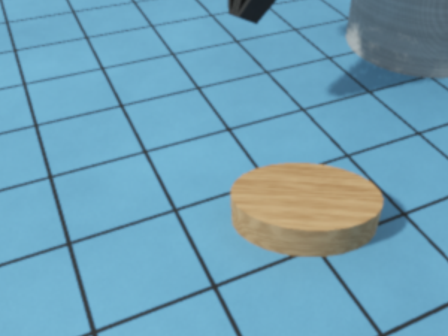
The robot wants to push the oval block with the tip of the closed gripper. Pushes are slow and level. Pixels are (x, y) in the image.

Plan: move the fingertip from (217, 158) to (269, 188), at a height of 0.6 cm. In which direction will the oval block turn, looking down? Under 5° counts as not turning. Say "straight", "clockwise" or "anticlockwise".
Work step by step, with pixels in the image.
In the image, it goes mostly right.
The center of mass is at (305, 207).
The push's line passes through the center of mass.
Pushing right, through the center of mass, slides it with almost no turn.
Answer: straight
